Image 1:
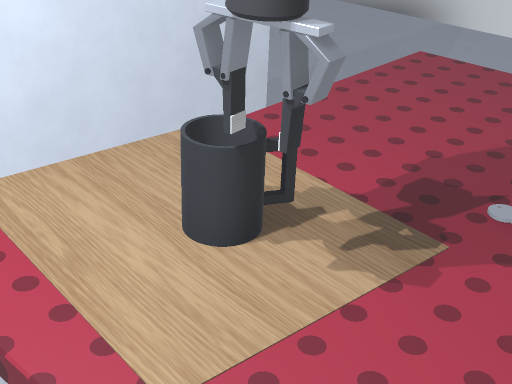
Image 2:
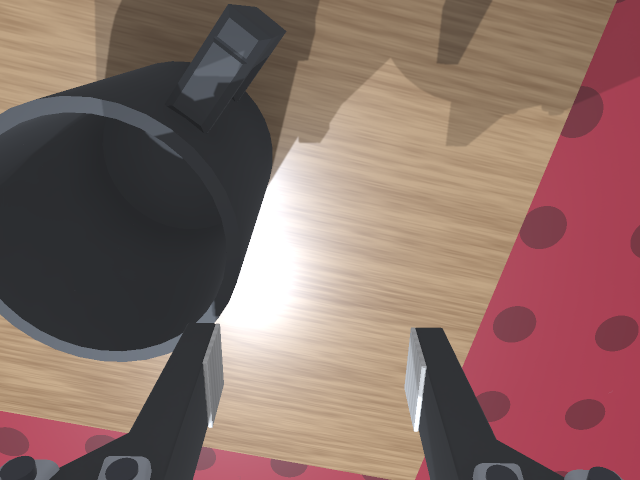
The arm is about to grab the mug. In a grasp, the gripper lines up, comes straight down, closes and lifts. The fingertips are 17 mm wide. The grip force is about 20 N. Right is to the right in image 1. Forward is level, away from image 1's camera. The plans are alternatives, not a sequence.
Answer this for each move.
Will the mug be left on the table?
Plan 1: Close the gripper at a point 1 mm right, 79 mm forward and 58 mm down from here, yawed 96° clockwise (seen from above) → No.
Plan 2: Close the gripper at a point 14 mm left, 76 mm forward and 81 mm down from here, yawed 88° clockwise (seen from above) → No.
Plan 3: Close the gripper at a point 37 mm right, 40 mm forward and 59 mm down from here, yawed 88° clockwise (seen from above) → Yes.
